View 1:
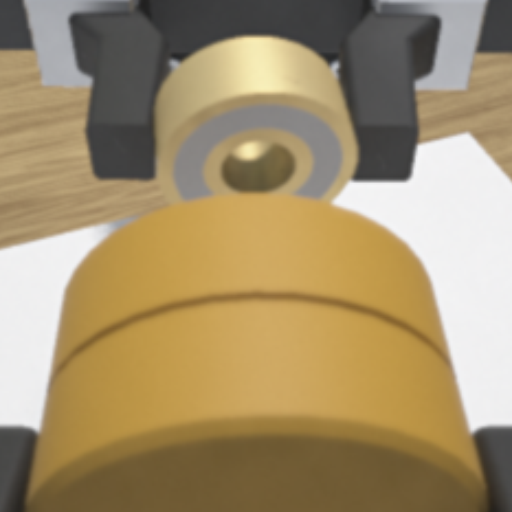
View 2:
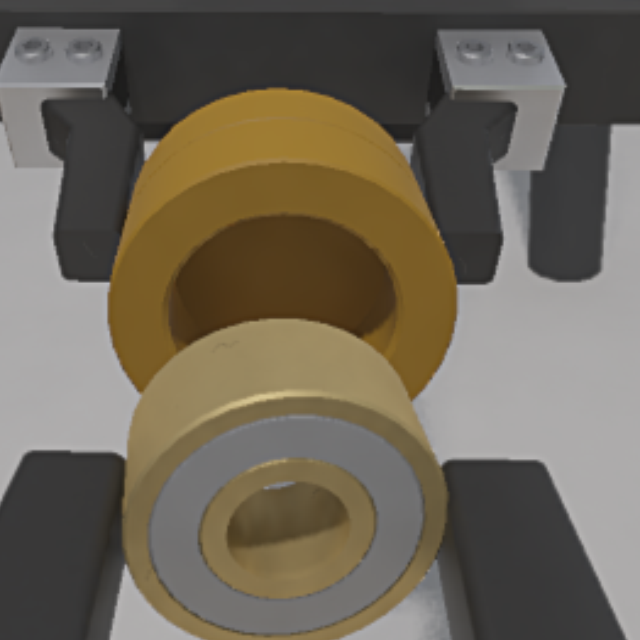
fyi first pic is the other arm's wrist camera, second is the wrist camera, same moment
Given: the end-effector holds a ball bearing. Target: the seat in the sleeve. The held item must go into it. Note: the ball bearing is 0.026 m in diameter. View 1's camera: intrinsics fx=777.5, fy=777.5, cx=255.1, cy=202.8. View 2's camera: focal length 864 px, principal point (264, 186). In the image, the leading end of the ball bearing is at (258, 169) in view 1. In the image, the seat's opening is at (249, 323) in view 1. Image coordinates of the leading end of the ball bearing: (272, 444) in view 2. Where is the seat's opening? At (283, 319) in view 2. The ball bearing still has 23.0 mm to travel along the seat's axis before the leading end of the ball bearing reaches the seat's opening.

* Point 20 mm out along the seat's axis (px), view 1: (244, 196)
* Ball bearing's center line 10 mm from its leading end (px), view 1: (249, 116)
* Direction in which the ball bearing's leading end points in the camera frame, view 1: [0.12, 0.75, -0.65]
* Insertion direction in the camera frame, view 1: [0.04, 0.70, -0.71]
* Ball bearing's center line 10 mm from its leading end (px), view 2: (287, 524)
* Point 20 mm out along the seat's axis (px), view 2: (292, 438)
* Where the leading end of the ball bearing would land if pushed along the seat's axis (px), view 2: (266, 305)
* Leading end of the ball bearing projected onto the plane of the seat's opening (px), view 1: (267, 311)
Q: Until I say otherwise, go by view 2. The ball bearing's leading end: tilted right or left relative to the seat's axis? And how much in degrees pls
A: 5 degrees left
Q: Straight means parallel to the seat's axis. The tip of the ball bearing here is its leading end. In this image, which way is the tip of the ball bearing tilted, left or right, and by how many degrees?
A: Left, 5 degrees
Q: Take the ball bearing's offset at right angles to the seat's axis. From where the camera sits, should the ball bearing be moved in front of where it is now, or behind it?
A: behind
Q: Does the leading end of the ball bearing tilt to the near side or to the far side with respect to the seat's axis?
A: Far side
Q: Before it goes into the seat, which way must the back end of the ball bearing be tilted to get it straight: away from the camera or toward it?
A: The back end must be tilted 4° away from the camera.
